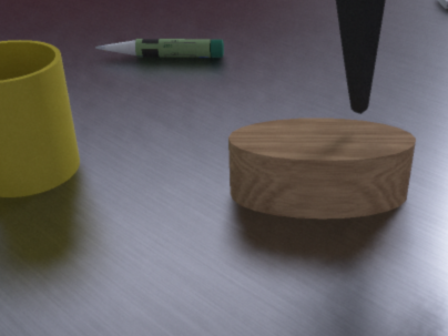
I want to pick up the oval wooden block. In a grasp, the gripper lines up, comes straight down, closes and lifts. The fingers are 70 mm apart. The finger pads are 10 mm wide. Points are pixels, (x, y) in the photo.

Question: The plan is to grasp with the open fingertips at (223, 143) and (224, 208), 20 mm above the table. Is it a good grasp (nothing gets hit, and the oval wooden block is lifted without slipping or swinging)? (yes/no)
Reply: no
